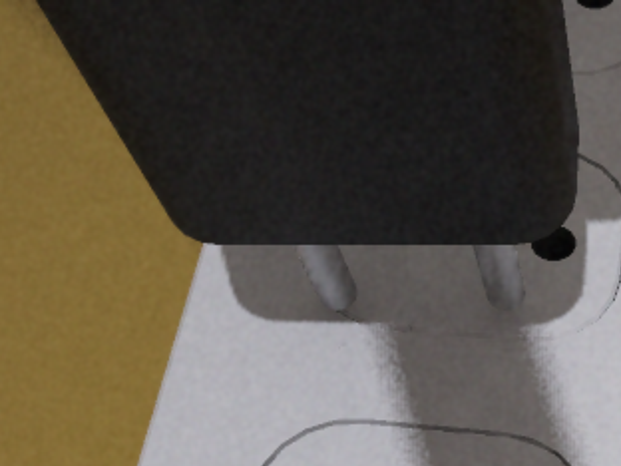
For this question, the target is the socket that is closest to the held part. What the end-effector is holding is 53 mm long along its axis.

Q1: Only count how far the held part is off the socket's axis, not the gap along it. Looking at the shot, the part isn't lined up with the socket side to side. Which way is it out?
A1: Left
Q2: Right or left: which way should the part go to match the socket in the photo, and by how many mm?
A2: Right, 7.2 mm
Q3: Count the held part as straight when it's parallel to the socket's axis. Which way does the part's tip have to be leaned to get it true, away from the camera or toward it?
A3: Toward
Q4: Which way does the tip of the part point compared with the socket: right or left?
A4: Right
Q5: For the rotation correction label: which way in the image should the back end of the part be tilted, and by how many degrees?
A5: Right, 3°
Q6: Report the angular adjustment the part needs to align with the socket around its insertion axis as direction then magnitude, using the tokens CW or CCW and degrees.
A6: CW 5
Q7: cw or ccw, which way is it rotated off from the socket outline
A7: ccw
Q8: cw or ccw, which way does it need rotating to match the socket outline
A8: cw
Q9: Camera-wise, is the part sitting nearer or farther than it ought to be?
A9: nearer
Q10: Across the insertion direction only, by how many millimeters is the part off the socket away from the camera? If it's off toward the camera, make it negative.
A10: -8.1 mm
